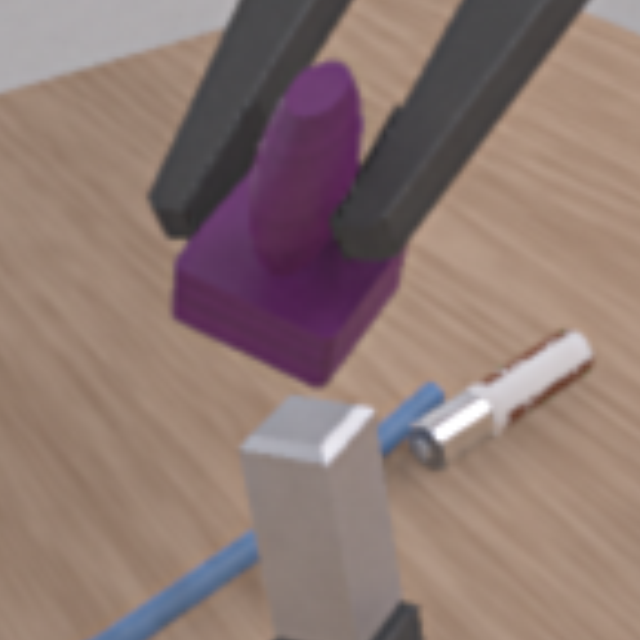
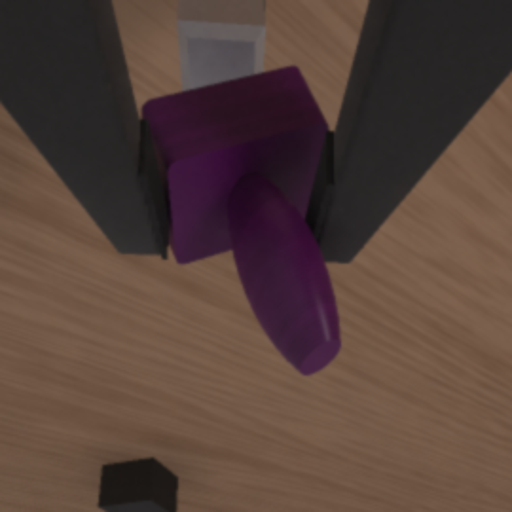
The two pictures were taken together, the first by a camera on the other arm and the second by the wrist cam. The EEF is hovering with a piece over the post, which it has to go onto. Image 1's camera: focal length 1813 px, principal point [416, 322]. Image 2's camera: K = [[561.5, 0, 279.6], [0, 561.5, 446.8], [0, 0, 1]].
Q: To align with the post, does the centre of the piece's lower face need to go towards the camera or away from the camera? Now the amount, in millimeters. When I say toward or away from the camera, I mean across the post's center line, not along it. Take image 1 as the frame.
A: 0 mm
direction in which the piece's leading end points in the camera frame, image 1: [-0.15, 0.66, 0.73]
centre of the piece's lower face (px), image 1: [286, 300]
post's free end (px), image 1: [305, 419]
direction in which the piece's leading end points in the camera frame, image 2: [-0.40, -0.90, 0.18]
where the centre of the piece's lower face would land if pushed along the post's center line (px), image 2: [221, 71]
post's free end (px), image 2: [221, 74]
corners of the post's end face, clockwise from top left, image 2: [187, 37], [255, 41], [253, 107], [191, 103]
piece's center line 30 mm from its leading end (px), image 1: [313, 126]

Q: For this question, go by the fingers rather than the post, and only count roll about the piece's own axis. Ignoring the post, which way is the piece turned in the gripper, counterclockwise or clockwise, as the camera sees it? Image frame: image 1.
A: It's turned clockwise in the gripper.

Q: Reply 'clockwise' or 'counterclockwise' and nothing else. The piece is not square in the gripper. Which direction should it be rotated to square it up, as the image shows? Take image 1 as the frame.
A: counterclockwise

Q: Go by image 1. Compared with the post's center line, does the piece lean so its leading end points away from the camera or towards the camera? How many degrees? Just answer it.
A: away, 22°

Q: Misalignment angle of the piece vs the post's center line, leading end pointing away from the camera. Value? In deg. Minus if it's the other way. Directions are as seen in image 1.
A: 22

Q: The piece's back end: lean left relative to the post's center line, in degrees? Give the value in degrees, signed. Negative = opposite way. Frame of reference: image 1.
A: -12
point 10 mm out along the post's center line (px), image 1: [294, 354]
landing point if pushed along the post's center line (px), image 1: [306, 418]
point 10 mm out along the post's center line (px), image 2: [221, 115]
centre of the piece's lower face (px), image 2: [220, 146]
